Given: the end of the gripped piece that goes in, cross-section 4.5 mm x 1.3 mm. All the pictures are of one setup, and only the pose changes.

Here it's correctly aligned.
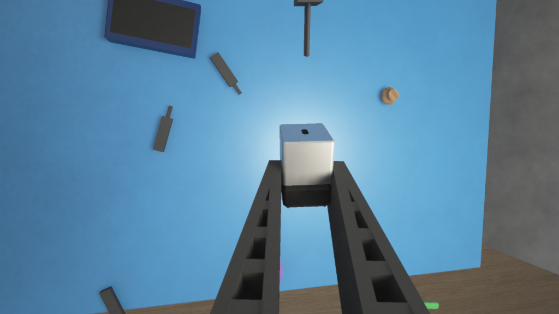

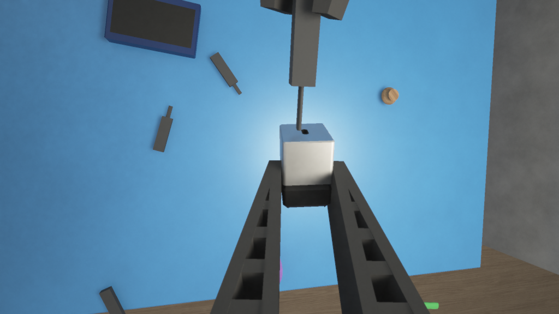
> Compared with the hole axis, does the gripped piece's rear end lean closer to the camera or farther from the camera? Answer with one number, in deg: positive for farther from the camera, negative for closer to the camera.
5.0
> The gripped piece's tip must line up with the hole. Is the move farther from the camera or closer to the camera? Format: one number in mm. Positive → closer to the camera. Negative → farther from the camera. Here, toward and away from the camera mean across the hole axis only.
-3.1
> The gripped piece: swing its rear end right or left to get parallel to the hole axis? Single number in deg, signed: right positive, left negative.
-2.7
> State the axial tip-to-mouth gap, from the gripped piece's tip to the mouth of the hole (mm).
1.9

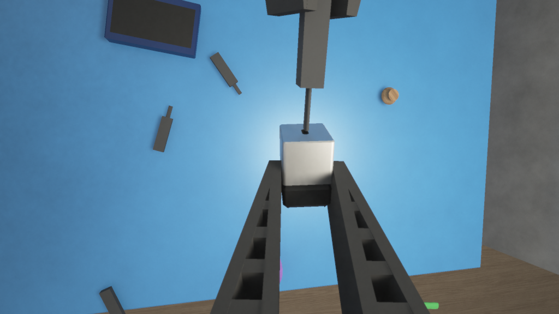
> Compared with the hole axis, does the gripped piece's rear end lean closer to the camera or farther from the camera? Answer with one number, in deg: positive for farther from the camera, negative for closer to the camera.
3.6
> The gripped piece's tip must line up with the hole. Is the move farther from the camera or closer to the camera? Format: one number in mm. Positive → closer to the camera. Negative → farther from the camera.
-1.7
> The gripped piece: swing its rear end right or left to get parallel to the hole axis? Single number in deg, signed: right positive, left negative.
-2.6
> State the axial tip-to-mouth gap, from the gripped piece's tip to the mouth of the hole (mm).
1.3

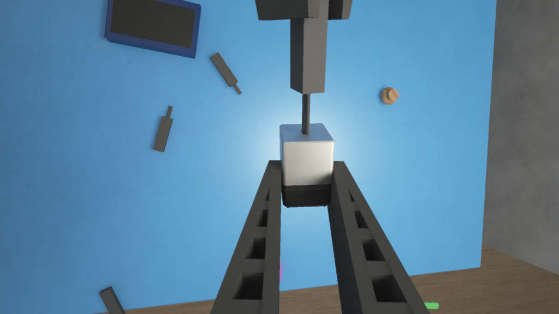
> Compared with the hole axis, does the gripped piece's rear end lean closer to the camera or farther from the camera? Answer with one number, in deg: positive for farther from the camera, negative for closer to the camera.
0.0
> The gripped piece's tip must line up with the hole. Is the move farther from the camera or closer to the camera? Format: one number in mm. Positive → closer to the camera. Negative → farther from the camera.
-1.3
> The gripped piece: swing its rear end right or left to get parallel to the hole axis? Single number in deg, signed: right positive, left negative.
0.0
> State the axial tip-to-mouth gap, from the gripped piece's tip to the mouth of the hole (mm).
0.2

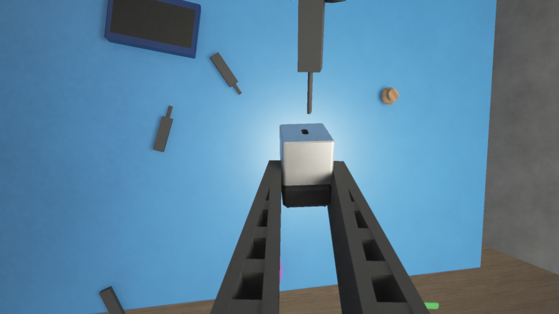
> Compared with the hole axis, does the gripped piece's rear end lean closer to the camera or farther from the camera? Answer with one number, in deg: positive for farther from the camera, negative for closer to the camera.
0.0
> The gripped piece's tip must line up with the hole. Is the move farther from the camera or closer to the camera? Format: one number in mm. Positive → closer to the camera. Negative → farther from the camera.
4.0
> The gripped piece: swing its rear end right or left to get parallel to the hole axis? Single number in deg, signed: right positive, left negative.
0.0
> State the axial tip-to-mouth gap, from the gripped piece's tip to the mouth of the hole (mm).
5.4

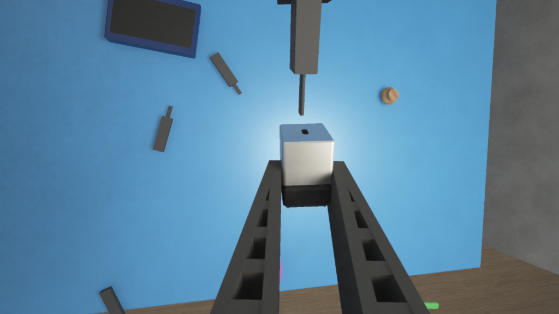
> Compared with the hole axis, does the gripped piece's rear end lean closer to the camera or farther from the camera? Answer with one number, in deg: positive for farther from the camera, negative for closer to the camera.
-2.0
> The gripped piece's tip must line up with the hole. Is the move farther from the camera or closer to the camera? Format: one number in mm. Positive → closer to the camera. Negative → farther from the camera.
2.6
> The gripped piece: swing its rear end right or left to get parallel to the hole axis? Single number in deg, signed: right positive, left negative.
-1.4
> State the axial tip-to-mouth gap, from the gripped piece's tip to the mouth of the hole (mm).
5.3

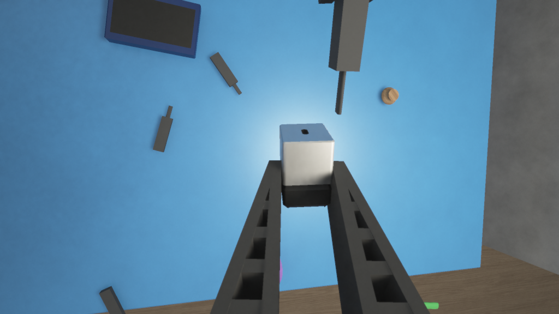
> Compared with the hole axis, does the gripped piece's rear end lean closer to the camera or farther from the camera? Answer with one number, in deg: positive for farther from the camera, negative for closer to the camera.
0.7
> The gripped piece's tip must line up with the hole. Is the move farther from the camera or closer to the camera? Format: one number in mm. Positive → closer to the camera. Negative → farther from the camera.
2.3
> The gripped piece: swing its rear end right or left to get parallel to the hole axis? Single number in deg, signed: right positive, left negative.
-2.5
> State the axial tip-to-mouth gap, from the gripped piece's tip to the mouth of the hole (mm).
5.9
